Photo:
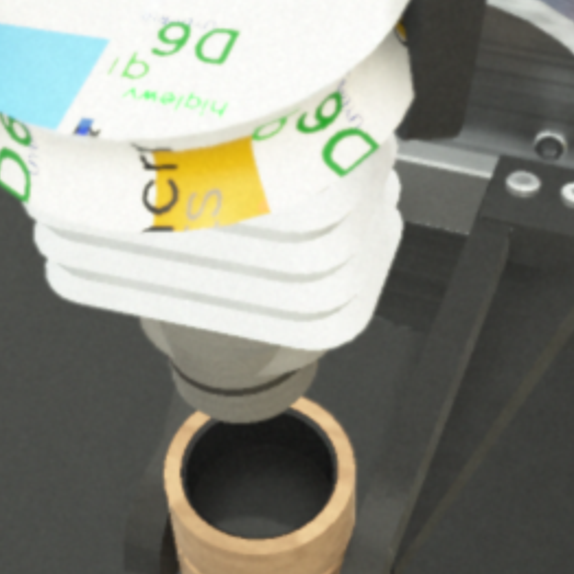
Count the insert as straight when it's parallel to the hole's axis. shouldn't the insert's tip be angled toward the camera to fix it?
no
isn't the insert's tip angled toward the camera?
yes
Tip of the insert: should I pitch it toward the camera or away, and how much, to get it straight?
Away, 2°
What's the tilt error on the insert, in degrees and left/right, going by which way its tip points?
3° right
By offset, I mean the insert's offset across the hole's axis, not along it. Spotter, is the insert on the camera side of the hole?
No
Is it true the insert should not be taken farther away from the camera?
Yes
